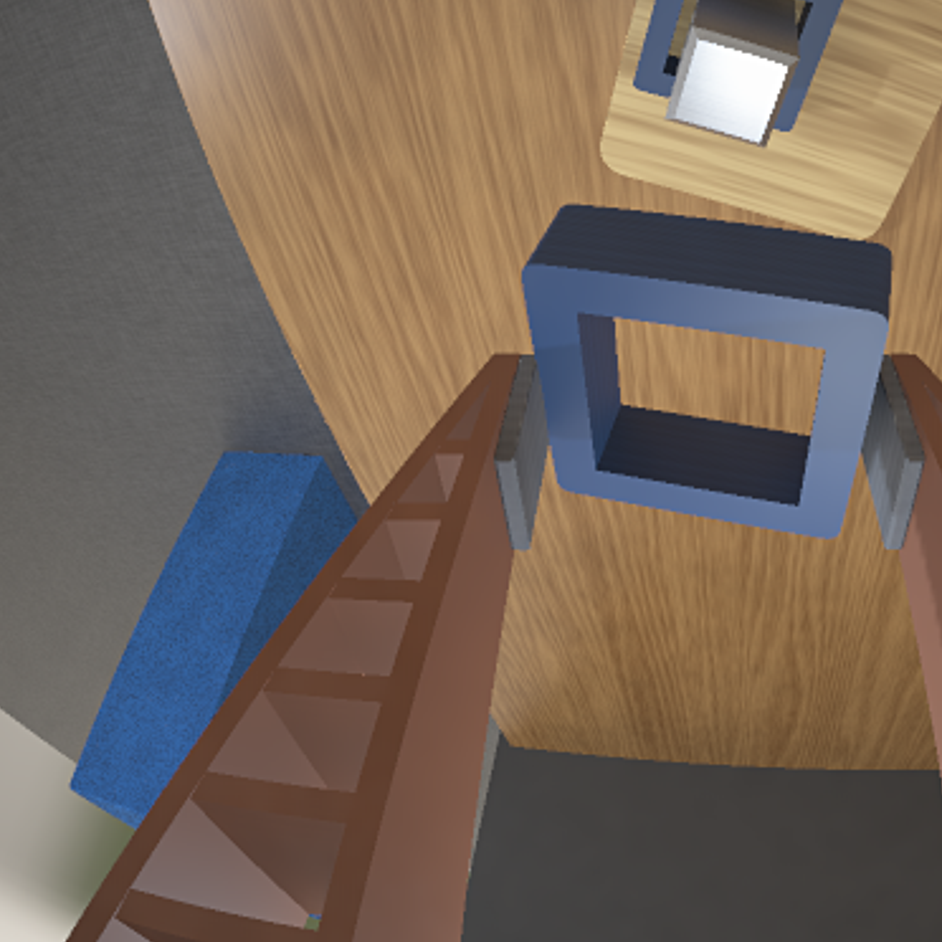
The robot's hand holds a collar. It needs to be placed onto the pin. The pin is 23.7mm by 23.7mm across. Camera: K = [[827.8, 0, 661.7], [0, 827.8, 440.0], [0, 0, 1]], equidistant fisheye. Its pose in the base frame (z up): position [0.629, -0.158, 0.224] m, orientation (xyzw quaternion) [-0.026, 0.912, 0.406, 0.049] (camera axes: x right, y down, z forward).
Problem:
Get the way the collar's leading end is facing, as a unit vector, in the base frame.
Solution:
[-0.13, -0.02, -0.99]
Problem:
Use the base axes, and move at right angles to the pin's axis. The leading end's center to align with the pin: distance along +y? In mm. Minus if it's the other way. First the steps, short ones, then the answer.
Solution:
Move right ≈ -2.2 mm, along [-1.00, 0.03, 0.00]
Move farther from the camera ≈ -5.0 mm, along [0.03, 1.00, 0.00]
y: -2.2 × 0.03 + -5.0 × 1.0 = -5.1 mm
=> -5.1
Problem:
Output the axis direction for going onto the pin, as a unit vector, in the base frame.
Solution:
[0.00, 0.00, -1.00]
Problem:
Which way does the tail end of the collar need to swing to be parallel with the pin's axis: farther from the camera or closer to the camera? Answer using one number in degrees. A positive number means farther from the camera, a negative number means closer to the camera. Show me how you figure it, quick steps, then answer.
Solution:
If it were straight, the collar would be seen about 41° from end-on
It's seen about 43° from end-on
Its tail end leans 43 - 41 = 2° farther from the camera, so its leading end points closer to the camera
=> -2
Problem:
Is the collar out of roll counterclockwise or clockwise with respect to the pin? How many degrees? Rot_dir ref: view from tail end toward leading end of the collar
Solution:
15° counterclockwise
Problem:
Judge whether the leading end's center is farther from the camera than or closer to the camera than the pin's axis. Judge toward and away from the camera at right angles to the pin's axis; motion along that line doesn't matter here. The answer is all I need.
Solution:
farther
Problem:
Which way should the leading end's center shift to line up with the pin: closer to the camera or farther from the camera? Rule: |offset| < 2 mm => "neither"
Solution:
closer
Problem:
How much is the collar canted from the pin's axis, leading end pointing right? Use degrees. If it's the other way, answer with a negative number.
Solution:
7
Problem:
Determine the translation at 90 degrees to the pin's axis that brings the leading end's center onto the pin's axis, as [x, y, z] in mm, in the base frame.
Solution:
[2.1, -5.1, 0.0]
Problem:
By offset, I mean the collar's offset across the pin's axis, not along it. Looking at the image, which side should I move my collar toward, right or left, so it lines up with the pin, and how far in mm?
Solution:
Left, 2.2 mm
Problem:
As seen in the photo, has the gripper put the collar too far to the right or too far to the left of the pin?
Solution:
It has put it too far to the right.
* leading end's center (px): (717, 347)
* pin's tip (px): (730, 92)
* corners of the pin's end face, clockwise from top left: (698, 39), (788, 66), (759, 142), (674, 118)
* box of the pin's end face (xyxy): [674, 39, 788, 142]
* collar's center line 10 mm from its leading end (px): (703, 395)
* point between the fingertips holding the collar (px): (705, 398)
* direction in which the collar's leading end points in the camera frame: [0.24, -0.73, 0.64]
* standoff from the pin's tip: 78.5 mm
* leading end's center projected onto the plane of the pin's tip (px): (738, 113)
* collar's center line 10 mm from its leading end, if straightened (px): (712, 396)
